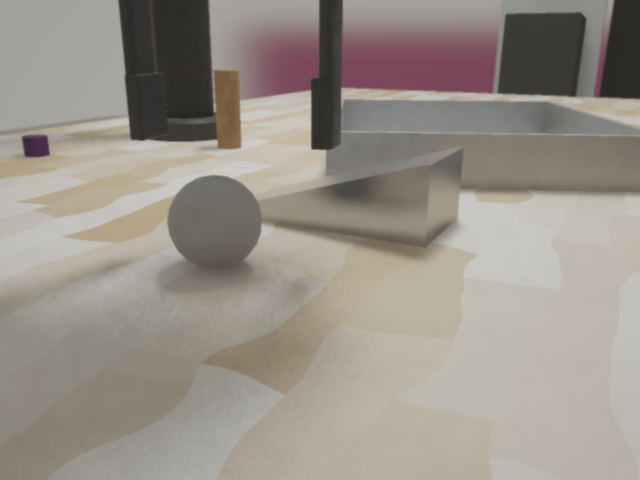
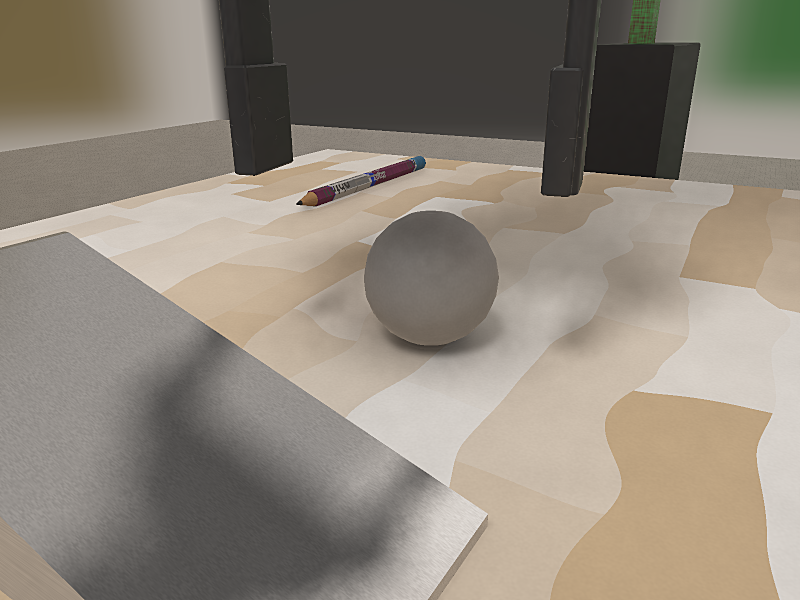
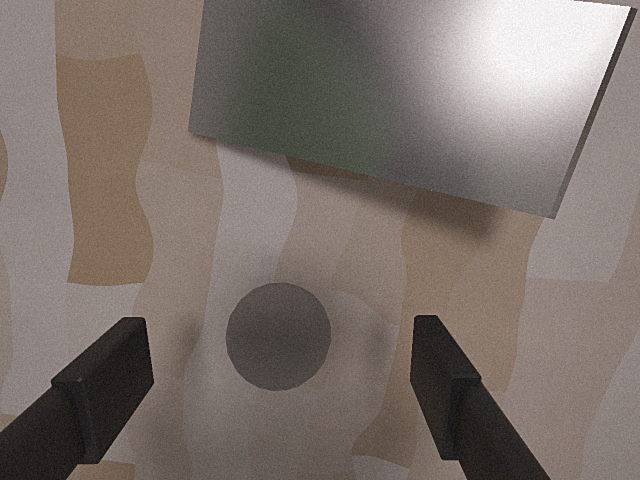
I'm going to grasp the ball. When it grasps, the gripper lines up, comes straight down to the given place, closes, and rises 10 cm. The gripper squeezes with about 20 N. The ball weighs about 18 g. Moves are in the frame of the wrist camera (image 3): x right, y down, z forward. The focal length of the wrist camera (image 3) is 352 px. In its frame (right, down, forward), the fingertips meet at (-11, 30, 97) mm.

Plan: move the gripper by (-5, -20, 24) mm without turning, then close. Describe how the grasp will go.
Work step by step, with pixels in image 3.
Open fingertips: (171, 270) and (380, 269)
Their height above the table: 22 mm
Way in: clear.
The fingers overlap it by 5 mm from their tips.
They only catch its edge, so the first finger pushes it aside.
Answer: A finger catches its edge, and pushes it aside.

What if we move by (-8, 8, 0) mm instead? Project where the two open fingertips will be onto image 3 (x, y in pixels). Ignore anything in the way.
(121, 381) and (381, 379)

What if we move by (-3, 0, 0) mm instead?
(139, 351) and (399, 349)

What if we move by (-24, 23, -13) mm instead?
(25, 465) and (327, 462)

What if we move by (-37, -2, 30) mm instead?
(86, 319) and (286, 318)

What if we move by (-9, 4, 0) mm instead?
(118, 366) and (379, 364)
